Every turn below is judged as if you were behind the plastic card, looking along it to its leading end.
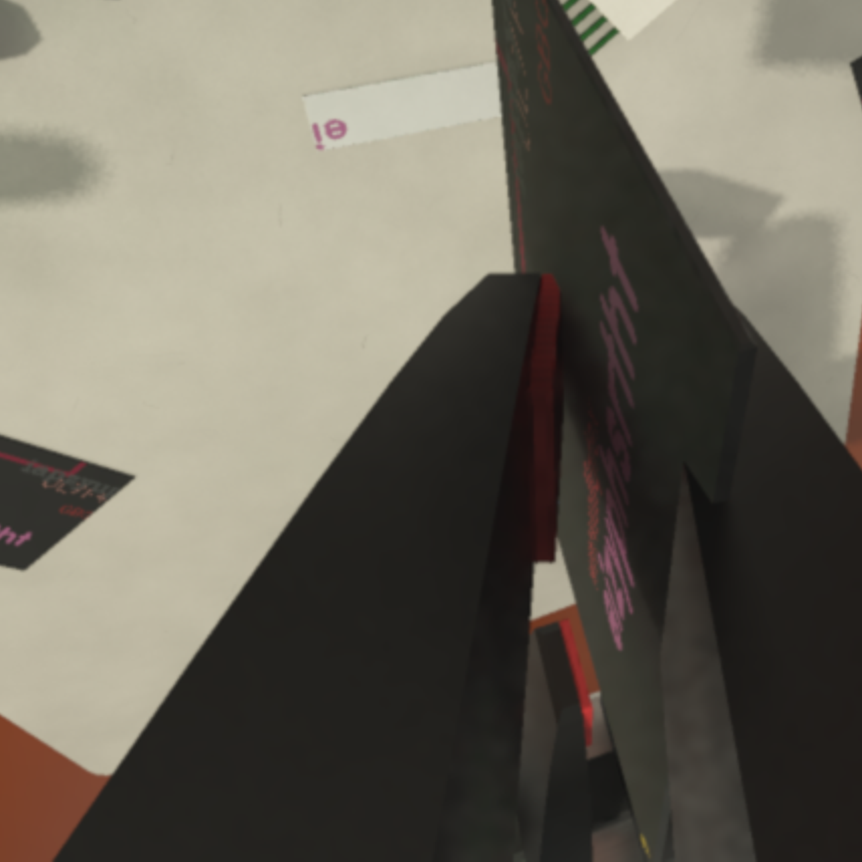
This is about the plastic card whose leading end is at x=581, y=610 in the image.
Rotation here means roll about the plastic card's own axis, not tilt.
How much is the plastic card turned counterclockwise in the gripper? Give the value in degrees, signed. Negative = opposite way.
17

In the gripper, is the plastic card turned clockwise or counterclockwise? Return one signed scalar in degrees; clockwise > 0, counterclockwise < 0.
-17
